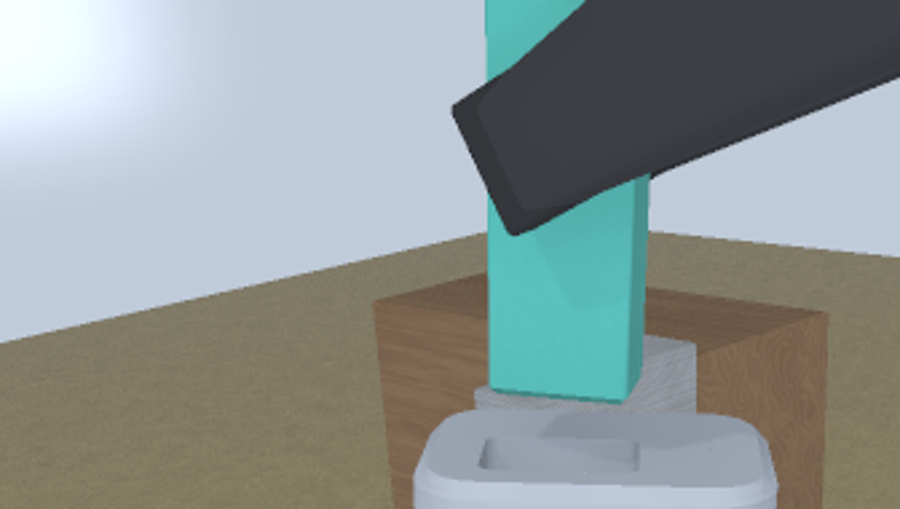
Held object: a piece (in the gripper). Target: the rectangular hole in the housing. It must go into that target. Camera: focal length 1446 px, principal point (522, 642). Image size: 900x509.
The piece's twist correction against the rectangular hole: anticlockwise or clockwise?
The twist correction is anticlockwise.
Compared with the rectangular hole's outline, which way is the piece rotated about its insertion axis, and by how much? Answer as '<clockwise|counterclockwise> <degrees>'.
clockwise 11
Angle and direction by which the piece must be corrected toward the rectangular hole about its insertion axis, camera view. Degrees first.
11° counterclockwise
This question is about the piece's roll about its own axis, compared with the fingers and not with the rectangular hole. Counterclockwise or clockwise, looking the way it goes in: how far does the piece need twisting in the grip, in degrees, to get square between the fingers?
clockwise, 13 degrees
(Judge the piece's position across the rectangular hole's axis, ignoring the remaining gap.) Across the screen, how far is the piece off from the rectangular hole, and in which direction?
1 mm to the right
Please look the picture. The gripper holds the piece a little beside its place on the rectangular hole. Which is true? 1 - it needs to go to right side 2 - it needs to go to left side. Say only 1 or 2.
2
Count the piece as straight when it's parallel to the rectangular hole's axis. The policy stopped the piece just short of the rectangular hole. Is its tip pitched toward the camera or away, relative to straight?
Its tip is pitched away from the camera.
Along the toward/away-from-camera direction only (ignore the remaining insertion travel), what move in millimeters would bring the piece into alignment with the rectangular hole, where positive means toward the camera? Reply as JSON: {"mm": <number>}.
{"mm": 5}
